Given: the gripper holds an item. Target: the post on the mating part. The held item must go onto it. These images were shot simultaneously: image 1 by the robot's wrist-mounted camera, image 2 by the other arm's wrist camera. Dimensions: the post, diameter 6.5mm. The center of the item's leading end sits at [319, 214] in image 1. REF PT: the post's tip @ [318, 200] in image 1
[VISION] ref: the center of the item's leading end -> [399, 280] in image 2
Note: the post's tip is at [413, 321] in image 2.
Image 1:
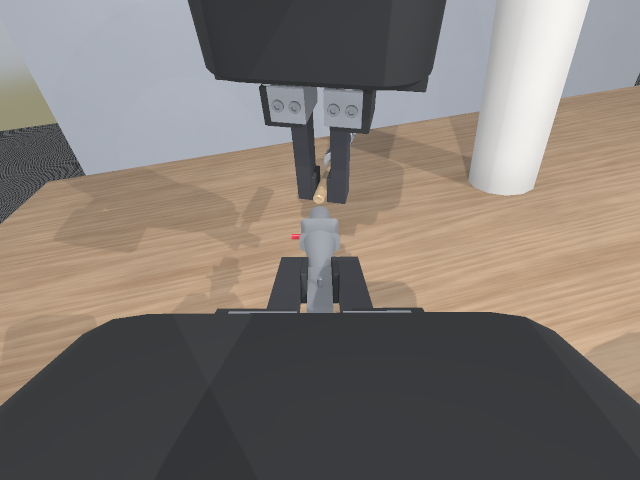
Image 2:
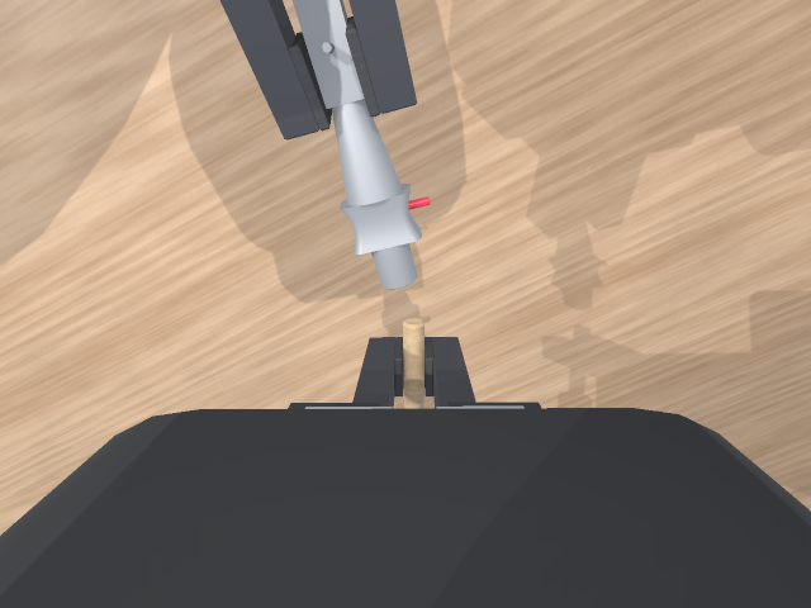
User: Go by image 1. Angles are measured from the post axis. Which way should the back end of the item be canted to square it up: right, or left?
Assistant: It should be canted left.
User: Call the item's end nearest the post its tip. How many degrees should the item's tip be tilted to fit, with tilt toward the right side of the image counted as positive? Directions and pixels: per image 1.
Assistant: 10.3°
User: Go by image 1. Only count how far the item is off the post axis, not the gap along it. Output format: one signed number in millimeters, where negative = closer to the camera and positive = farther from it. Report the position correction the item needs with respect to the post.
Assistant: 1.7
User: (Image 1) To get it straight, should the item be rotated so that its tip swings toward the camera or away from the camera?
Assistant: Toward the camera
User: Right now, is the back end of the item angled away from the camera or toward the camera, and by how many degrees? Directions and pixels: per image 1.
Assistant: Toward the camera, 11.2 degrees
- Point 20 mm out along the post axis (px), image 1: [309, 222]
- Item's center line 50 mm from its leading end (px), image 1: [319, 278]
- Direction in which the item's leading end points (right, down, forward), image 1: [-0.01, -0.56, 0.83]
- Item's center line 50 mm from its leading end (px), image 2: [344, 88]
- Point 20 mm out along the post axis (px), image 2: [413, 255]
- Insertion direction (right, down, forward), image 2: [0.01, 0.93, 0.37]
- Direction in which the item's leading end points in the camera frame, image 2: [0.24, 0.85, 0.47]
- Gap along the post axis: 13.0 mm
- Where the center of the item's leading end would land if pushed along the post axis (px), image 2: [400, 321]
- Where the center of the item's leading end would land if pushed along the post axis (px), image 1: [324, 200]
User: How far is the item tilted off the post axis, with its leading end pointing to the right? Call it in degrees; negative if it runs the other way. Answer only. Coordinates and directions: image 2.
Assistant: +13.4
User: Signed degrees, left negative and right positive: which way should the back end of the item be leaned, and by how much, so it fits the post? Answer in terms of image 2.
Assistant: +13.4°
